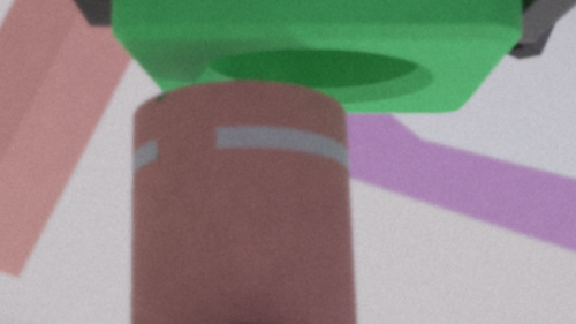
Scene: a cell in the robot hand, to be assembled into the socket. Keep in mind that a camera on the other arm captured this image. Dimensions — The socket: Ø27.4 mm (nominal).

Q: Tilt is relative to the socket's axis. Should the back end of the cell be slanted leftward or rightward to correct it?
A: It should be slanted leftward.
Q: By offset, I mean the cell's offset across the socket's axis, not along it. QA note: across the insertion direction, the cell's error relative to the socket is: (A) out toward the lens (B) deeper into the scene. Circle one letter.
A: A
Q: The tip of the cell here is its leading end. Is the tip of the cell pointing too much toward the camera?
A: No
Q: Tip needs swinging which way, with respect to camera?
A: Toward the camera.
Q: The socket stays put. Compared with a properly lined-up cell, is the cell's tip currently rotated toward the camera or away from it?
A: The tip is rotated 9° away from the camera.
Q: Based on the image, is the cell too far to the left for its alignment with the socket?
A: Yes
